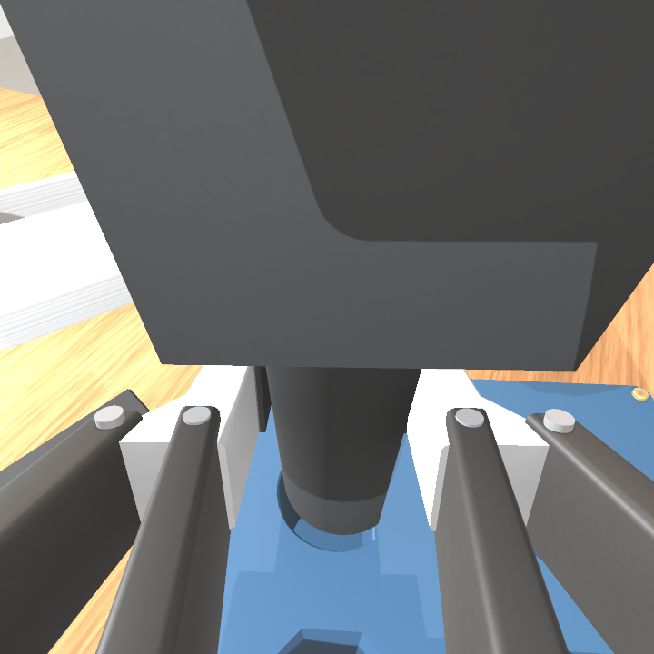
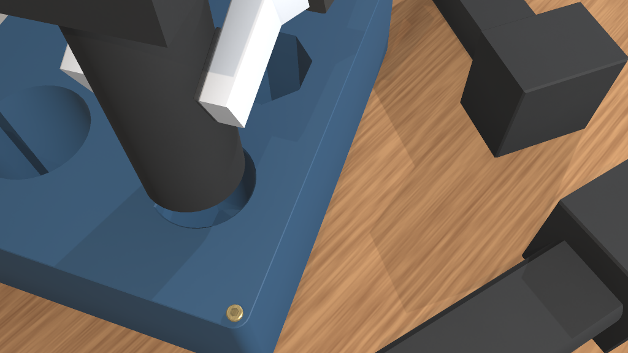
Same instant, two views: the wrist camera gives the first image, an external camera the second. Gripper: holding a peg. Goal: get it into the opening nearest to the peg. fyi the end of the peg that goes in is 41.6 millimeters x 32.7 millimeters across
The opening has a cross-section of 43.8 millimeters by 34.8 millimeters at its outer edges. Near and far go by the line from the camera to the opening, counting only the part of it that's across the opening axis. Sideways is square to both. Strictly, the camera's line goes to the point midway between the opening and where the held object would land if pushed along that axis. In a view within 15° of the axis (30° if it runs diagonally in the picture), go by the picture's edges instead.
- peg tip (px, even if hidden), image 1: (342, 474)
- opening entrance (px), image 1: (337, 486)
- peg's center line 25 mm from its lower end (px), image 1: (344, 441)
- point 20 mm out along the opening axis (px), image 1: (338, 461)
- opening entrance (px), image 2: (202, 179)
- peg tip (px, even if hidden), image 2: (193, 168)
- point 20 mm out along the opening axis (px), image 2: (192, 153)
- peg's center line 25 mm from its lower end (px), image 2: (179, 131)
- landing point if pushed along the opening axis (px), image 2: (198, 180)
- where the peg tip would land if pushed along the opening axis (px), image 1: (341, 485)
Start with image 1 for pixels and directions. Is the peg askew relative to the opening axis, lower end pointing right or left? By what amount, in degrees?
0.6 degrees left
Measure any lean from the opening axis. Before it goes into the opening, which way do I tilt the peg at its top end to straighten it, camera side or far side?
Far side
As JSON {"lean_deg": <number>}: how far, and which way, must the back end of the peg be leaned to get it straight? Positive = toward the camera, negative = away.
{"lean_deg": -1.5}
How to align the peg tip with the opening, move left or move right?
left
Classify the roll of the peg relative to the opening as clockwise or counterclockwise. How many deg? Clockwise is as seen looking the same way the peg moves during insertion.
2.2 degrees counterclockwise
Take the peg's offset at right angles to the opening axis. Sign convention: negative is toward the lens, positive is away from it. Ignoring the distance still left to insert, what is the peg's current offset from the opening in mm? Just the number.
0.7
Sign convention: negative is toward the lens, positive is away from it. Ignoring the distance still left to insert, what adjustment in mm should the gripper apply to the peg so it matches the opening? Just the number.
-0.7
